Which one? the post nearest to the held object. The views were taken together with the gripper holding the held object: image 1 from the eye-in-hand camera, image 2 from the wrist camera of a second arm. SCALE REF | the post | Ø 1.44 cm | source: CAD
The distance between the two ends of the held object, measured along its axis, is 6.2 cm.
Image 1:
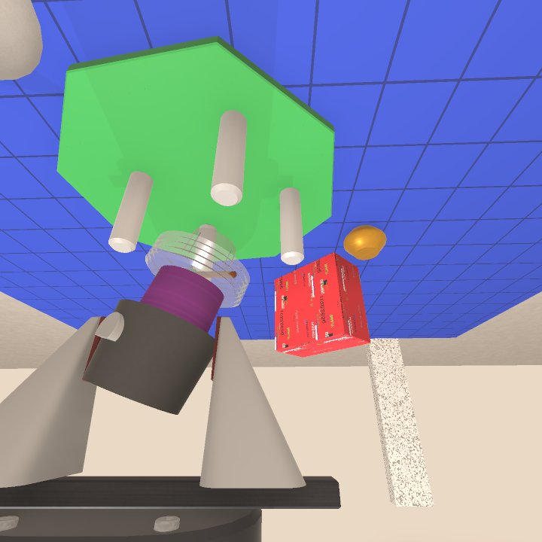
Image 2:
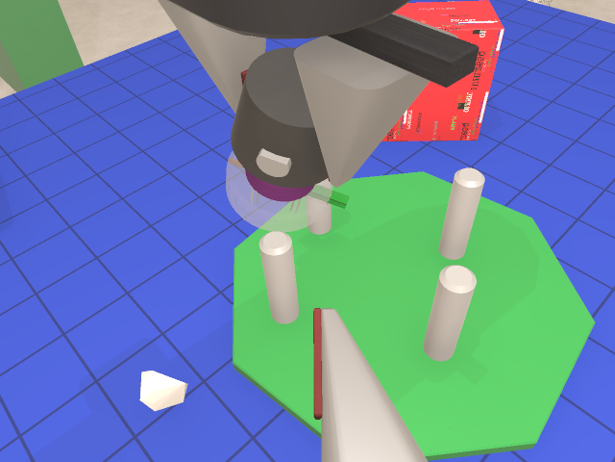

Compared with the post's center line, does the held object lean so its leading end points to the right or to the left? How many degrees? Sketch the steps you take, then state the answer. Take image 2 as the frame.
Leading end at [275, 201]
50 mm back along its center line: [293, 114]
If it were straight, that would be at [260, 87]
The difference has a component of 28.7 px to the right
At about 3.17 px/mm, that's 28.7 / 3.17 = 9.1 mm
Its tail end leans asin(9.1 / 50) = 10° that way, so its leading end points to the left
=> 10° left
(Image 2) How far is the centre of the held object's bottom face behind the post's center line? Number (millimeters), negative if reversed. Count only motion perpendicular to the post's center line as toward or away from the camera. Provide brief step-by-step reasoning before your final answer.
Image 2: leading end at [275, 201], post at [275, 239]
Image 1: leading end at [215, 242], post at [226, 198]
Let g be the gap along the axis, d the offset away from image 2's camera, and s the offset to the right in image 2
s ≈ 2.1 mm
In image 2 it looks 15.0 mm out along the axis: 0.69 g + 0.73 d - 0.01 s = 15.0
In image 1 it looks -2.7 mm across the axis (right is positive): 0.93 d - 0.37 s = -2.7
Solving: g = 24.0 mm, d = -2.1 mm
=> -2.1
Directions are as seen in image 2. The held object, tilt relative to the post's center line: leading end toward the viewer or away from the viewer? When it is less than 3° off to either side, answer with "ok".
away
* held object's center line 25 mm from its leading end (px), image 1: [187, 294]
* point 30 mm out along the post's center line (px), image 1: [220, 254]
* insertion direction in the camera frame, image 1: [0.00, -0.87, 0.49]
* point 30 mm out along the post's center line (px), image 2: [267, 187]
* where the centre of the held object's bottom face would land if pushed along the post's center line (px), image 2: [280, 242]
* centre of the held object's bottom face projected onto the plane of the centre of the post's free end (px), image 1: [220, 199]
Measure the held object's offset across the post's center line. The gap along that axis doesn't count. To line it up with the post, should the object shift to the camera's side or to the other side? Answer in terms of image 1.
the camera's side
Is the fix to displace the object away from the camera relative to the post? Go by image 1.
No
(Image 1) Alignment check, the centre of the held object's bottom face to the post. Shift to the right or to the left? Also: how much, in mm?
2.7 mm right
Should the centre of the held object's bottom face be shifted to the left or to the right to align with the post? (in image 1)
right
